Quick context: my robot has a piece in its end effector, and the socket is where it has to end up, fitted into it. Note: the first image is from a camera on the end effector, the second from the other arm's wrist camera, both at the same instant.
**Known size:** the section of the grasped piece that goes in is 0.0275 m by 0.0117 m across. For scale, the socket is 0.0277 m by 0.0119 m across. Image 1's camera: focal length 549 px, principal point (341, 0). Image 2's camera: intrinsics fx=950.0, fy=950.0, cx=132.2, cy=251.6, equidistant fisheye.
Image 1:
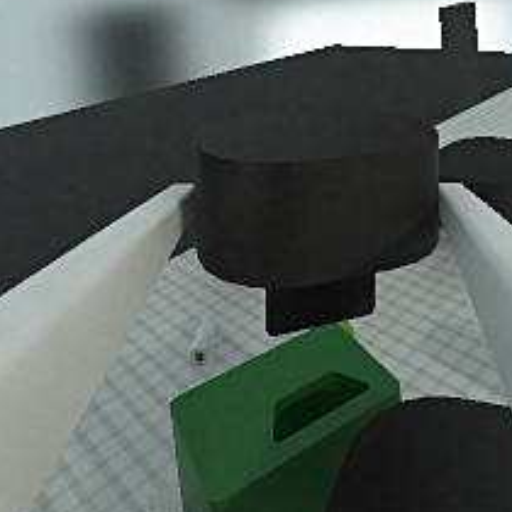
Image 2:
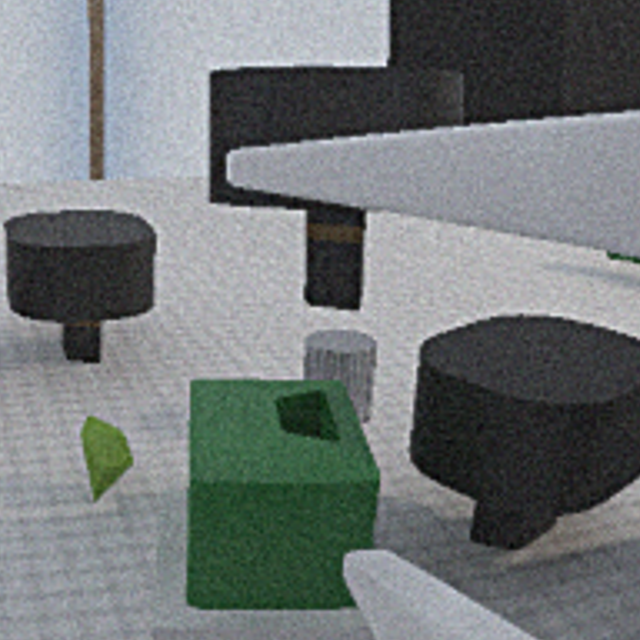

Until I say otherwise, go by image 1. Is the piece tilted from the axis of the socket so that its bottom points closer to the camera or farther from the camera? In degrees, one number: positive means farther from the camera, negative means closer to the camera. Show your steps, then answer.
If it were straight, the piece would be seen about 57° from end-on
It's seen about 60° from end-on
Its tail end leans 60 - 57 = 3° farther from the camera, so its bottom points closer to the camera
Answer: -3

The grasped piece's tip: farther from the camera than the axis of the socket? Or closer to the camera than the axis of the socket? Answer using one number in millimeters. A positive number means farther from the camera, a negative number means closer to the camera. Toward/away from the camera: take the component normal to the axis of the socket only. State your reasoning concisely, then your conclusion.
Image 1: bottom at (316, 313), socket at (314, 399)
Image 2: bottom at (334, 299), socket at (305, 414)
Let g be the gap along the axis, d the offset away from image 1's camera, and s the offset to the right in image 1
s ≈ 2.7 mm
In image 1 it looks 17.1 mm out along the axis: 0.77 g + 0.64 d - 0.01 s = 17.1
In image 2 it looks 4.6 mm across the axis (right is positive): -0.95 d + 0.3 s = 4.6
Solving: g = 25.6 mm, d = -4.0 mm
Answer: -4.0

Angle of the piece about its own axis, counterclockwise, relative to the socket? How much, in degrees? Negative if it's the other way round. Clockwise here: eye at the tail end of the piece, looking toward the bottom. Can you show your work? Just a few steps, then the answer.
Across its bottom, its midline runs from (265, 324) to (363, 303)
Matched to the socket, that would run from (269, 329) to (359, 298)
So it's rolled about 12° clockwise
Answer: -12

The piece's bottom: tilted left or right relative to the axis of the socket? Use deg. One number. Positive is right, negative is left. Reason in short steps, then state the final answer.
Bottom at (316, 313)
30 mm back along its center line: (315, 192)
If it were straight, that would be at (304, 196)
The difference has a component of 12.2 px right
At about 4.08 px/mm, that's 12.2 / 4.08 = 3.0 mm
Its tail end leans asin(3.0 / 30) = 6° that way, so its bottom points left
Answer: -6
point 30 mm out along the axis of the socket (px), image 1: (302, 288)
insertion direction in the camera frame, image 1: [0.10, 0.99, 0.07]
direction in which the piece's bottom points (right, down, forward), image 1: [0.01, 1.00, 0.00]
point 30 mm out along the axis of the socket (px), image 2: (313, 278)
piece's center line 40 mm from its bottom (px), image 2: (337, 103)
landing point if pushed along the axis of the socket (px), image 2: (327, 413)
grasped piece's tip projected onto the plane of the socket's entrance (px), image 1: (326, 410)
